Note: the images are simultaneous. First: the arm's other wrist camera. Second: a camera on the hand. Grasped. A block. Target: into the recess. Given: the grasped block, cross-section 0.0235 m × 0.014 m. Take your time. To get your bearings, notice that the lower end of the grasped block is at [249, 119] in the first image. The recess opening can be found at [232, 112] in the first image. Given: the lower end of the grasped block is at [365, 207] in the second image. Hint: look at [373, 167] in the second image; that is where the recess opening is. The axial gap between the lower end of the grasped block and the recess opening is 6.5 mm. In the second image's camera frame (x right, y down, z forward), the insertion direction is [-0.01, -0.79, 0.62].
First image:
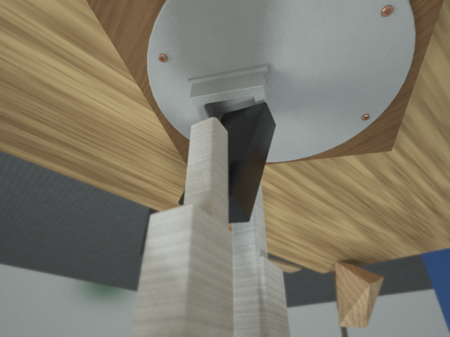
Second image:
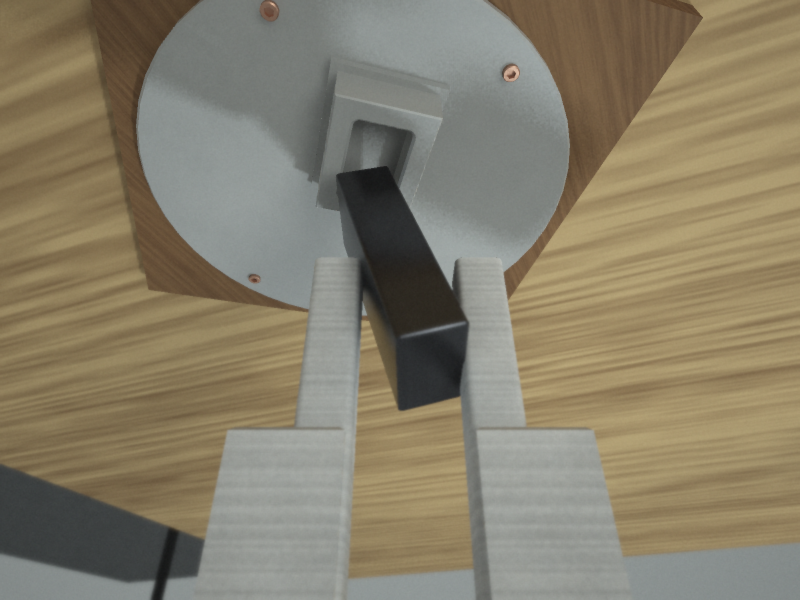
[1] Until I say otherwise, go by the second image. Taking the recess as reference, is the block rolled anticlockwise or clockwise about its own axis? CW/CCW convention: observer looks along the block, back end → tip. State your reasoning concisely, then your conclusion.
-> Across its tip, its midline runs from [339, 211] to [389, 203]
Matched to the recess, that would run from [339, 206] to [389, 208]
So it's rolled about 15° anticlockwise
Answer: Anticlockwise

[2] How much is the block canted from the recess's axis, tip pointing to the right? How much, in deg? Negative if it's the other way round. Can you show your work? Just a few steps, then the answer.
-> Tip at [365, 207]
50 mm back along its center line: [419, 339]
If it were straight, that would be at [357, 365]
The difference has a component of 59.6 px to the right
At about 4.78 px/mm, that's 59.6 / 4.78 = 12.5 mm
Its back end leans asin(12.5 / 50) = 14° that way, so its tip points to the left
Answer: -14

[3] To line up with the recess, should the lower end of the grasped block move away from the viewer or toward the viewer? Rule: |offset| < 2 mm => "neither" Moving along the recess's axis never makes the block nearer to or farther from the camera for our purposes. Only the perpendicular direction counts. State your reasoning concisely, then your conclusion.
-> The second image: tip at [365, 207], recess at [373, 167]
The first image: tip at [249, 119], recess at [232, 112]
Let g be the gap along the axis, d the offset away from the second image's camera, and s the offset to the right in the second image
s ≈ -2.0 mm
In the second image it looks 10.7 mm out along the axis: 0.61 g + 0.8 d + 0.01 s = 10.7
In the first image it looks 3.2 mm out along the axis: 0.69 g - 0.3 d - 0.66 s = 3.2
Solving: g = 6.4 mm, d = 8.5 mm
Answer: Toward

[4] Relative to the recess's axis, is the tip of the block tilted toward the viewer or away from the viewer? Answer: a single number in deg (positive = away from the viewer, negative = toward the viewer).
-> +9
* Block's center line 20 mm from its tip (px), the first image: [239, 144]
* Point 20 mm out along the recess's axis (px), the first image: [230, 142]
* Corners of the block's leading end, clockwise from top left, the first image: [222, 113], [266, 101], [276, 125], [234, 135]
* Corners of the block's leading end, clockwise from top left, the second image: [335, 173], [388, 164], [391, 237], [343, 245]
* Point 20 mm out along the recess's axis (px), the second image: [372, 218]
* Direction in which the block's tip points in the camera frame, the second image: [-0.27, -0.67, 0.69]
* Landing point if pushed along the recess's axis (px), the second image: [365, 191]
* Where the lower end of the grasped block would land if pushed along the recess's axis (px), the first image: [249, 110]

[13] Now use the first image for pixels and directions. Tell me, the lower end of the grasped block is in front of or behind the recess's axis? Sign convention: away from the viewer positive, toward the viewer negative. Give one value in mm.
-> -1.4

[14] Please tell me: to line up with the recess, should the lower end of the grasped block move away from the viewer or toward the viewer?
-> Away
